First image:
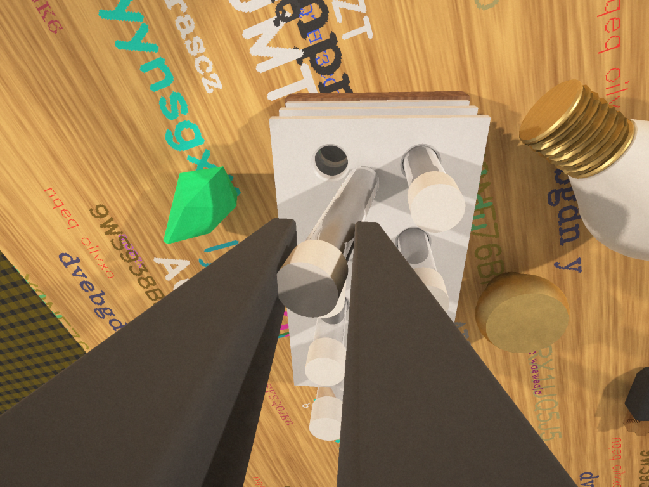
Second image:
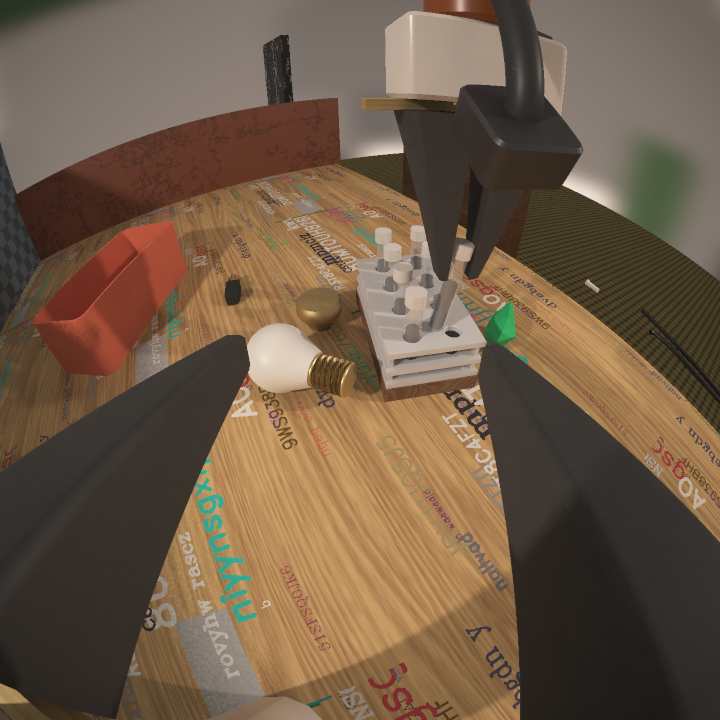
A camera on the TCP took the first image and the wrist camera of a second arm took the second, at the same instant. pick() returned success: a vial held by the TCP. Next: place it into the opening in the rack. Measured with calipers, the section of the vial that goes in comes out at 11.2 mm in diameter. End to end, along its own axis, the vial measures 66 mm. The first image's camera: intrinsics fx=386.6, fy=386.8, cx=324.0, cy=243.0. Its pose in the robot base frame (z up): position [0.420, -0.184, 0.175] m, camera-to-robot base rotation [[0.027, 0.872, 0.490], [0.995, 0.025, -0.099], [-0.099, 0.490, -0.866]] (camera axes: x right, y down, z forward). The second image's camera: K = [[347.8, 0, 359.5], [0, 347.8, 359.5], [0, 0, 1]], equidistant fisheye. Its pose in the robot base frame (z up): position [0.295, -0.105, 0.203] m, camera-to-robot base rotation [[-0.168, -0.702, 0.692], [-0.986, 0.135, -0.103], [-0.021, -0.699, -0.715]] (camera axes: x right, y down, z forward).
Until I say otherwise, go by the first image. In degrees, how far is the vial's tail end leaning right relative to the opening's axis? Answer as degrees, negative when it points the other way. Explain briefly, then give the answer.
Tip at (363, 180)
50 mm back along its center line: (326, 252)
If it were straight, that would be at (361, 256)
The difference has a component of 35.5 px left
At about 4.3 px/mm, that's 35.5 / 4.3 = 8.3 mm
Its tail end leans asin(8.3 / 50) = 10° that way, so its tip points right
Answer: -10
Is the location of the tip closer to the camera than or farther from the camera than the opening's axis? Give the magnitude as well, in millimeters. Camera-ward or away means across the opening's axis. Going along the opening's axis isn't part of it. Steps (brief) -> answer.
The first image: tip at (363, 180), opening at (330, 163)
The second image: tip at (435, 326), opening at (453, 331)
Let g be the gap along the axis, d the offset away from the first image's camera, and s the offset to the right in the first image
s ≈ 12.1 mm
In the first image it looks 2.6 mm out along the axis: 0.32 g + 0.94 d - 0.14 s = 2.6
In the second image it looks 0.5 mm out along the axis: 0.77 g + 0.59 d - 0.23 s = 0.5
Solving: g = 1.0 mm, d = 4.2 mm
Answer: 4.2 mm farther
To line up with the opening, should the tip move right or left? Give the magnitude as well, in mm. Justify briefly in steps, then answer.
Tip at (363, 180), opening at (330, 163)
Gap along the axis ≈ 1.0 mm
Pushed straight in, it lands at (363, 179)
Its miss has a component of 35.2 px right
Scale that way ≈ 2.91 px/mm
Offset = 35.2 / 2.91 = 12.1 mm
Answer: 12.1 mm left
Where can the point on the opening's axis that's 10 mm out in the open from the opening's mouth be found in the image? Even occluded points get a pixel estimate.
(327, 173)
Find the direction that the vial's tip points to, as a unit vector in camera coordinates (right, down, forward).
[0.26, -0.47, 0.84]
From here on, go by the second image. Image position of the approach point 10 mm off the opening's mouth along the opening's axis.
(455, 320)
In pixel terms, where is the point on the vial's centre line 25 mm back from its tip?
(445, 297)
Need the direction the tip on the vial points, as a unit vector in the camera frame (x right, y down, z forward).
[-0.14, 0.71, 0.69]
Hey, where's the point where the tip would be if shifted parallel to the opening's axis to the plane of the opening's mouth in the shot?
(435, 327)
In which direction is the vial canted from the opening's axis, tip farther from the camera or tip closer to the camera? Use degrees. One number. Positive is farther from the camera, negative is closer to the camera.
-4
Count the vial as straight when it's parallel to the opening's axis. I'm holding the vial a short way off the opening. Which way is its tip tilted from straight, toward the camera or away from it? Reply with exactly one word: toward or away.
toward
